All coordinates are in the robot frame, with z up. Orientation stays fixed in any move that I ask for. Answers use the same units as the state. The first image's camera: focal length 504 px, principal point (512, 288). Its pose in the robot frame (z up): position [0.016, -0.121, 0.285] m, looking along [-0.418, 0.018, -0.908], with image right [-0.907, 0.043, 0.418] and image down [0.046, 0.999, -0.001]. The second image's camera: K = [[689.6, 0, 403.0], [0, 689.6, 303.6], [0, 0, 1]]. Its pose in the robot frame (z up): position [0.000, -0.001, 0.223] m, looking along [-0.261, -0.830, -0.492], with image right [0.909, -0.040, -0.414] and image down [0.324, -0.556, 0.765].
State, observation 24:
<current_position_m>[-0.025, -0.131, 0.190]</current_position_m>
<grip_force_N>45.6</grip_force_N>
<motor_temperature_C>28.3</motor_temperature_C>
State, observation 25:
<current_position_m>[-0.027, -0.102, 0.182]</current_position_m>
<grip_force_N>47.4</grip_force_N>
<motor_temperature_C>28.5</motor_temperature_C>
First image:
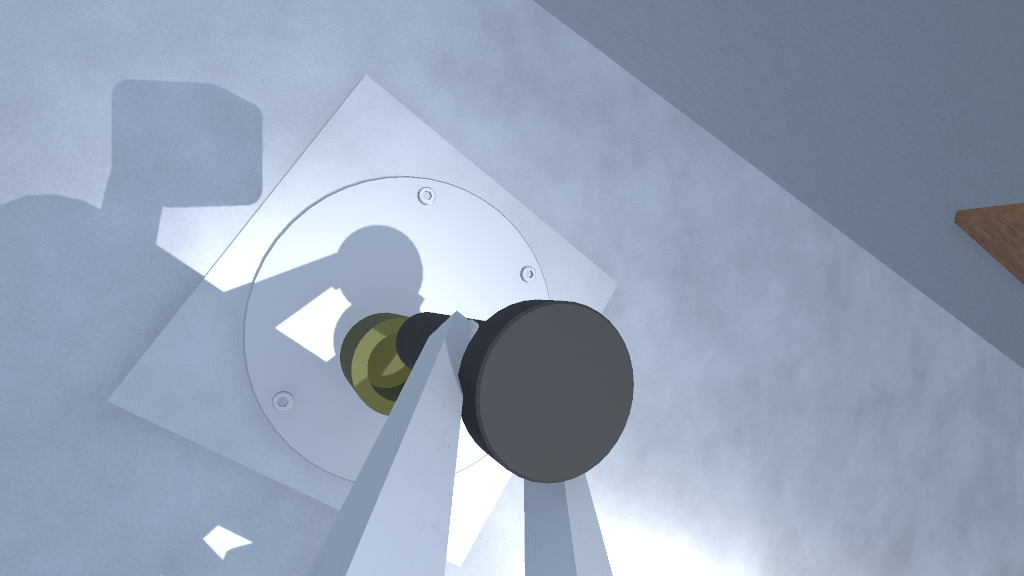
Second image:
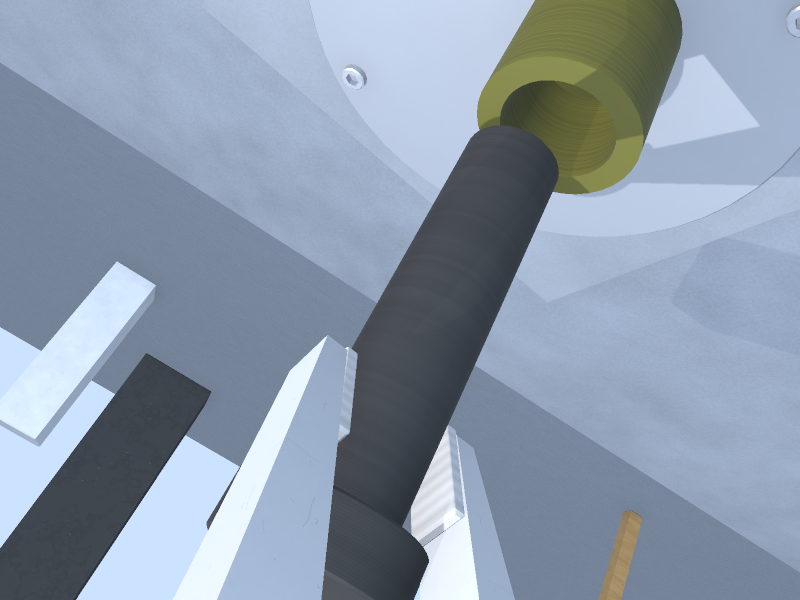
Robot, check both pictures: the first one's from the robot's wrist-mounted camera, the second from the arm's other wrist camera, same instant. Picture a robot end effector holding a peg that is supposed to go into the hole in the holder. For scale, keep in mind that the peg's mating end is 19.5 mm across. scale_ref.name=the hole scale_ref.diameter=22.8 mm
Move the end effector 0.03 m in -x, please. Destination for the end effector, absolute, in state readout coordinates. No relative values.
[-0.057, -0.102, 0.182]
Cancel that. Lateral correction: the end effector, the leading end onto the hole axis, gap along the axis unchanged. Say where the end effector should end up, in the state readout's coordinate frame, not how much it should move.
[-0.020, -0.094, 0.182]
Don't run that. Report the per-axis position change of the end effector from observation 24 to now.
[-0.002, 0.029, -0.008]
